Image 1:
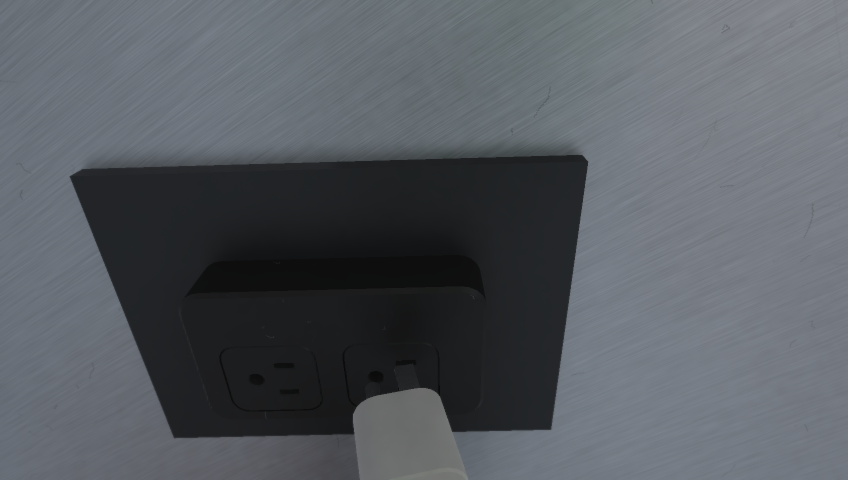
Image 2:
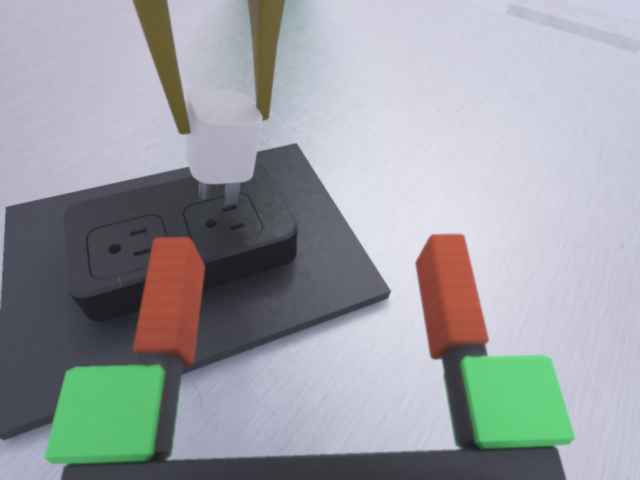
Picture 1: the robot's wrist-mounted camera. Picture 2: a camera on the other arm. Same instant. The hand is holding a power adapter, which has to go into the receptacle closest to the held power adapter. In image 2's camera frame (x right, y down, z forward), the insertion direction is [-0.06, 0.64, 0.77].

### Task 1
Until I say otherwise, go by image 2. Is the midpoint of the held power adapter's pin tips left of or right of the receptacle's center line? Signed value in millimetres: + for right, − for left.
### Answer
-0.9
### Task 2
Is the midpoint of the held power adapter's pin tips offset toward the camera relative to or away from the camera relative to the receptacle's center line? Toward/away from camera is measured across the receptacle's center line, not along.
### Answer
Away
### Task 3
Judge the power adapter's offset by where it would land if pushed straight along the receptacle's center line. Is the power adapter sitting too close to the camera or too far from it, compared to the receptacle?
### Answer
Too far
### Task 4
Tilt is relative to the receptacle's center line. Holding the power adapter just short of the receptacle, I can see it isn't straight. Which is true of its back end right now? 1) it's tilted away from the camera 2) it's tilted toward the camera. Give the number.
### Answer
1
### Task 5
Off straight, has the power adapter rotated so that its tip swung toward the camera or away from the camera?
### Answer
Toward the camera
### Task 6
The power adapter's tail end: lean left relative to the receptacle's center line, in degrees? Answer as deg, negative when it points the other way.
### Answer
-12
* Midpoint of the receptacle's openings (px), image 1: (392, 377)
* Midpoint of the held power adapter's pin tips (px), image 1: (389, 383)
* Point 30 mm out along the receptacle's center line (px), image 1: (387, 448)
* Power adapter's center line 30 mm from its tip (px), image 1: (406, 457)
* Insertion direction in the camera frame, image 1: [0.00, -0.48, 0.88]
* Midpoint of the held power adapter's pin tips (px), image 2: (216, 196)
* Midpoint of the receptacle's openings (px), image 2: (222, 219)
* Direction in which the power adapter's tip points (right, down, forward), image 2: [-0.24, 0.70, 0.67]
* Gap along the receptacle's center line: 9.9 mm
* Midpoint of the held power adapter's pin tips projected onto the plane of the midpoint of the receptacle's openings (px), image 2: (218, 210)
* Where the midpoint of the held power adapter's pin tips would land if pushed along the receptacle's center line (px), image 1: (391, 362)
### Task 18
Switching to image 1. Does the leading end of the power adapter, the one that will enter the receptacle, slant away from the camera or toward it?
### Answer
away
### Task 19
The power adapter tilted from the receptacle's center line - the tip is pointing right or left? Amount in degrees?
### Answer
Left, 12°
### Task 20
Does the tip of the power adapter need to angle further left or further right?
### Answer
Further right
